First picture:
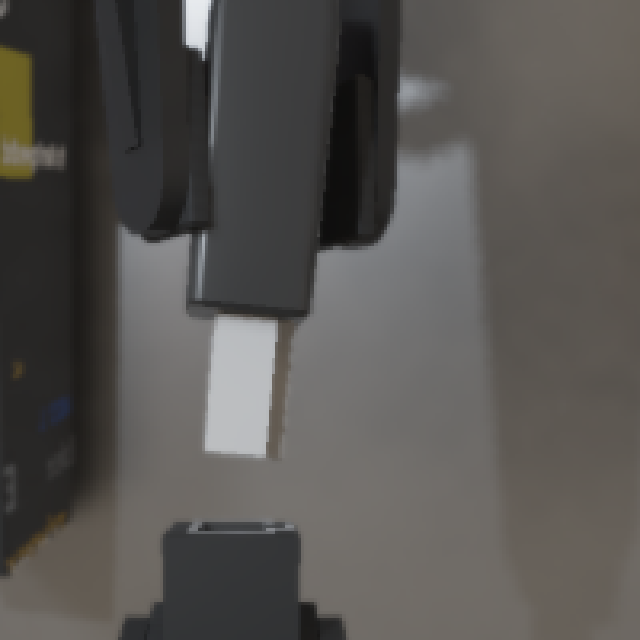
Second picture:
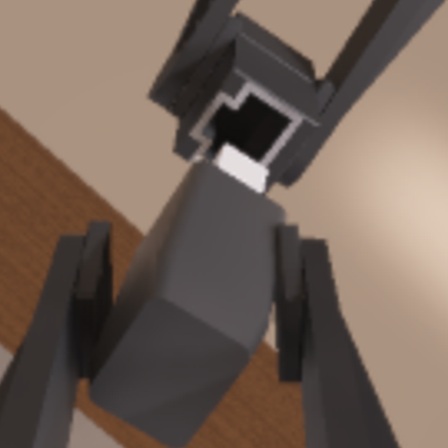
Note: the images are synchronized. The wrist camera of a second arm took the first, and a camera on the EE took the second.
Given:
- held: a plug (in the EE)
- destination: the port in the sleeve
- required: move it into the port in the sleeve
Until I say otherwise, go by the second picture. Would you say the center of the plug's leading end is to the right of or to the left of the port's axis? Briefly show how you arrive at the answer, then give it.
Tip at (224, 190), port at (245, 140)
Gap along the axis ≈ 7.8 mm
Pushed straight in, it lands at (225, 166)
Its miss has a component of 18.3 px left
Scale that way ≈ 7.15 px/mm
Offset = 18.3 / 7.15 = 2.6 mm
Final answer: Left
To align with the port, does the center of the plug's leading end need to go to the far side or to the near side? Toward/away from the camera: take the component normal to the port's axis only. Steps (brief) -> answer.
The second picture: tip at (224, 190), port at (245, 140)
The first picture: tip at (233, 454), port at (232, 526)
Let g be the gap along the axis, d the offset away from the second picture's camera, and s the offset to the right in the second picture
s ≈ -2.6 mm
In the second picture it looks 6.8 mm out along the axis: 0.38 g + 0.92 d + 0.02 s = 6.8
In the first picture it looks 8.2 mm out along the axis: 1.0 g + 0.08 d - 0.04 s = 8.2
Solving: g = 7.8 mm, d = 4.2 mm
Final answer: Near side
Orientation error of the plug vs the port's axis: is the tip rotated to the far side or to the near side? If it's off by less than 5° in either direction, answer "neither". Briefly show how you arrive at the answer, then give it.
If it were straight, the plug would be seen about 25° from end-on
It's seen about 23° from end-on
Its tail end leans 25 - 23 = 2° to the near side, so its tip points to the far side
Final answer: neither
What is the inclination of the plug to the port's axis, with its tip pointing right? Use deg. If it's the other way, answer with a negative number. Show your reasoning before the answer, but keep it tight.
Tip at (224, 190)
30 mm back along its center line: (194, 288)
If it were straight, that would be at (215, 302)
The difference has a component of 21.9 px left
At about 8.9 px/mm, that's 21.9 / 8.9 = 2.5 mm
Its tail end leans asin(2.5 / 30) = 5° that way, so its tip points right
Final answer: +5
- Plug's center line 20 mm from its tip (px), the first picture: (249, 270)
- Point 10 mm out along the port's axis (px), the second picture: (244, 169)
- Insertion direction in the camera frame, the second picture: [0.04, -0.51, 0.86]
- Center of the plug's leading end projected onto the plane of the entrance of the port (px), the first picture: (233, 522)
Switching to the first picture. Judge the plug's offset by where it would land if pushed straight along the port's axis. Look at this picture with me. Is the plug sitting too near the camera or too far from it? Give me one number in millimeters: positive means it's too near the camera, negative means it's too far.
-4.9 mm
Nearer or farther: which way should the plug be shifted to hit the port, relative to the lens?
Nearer
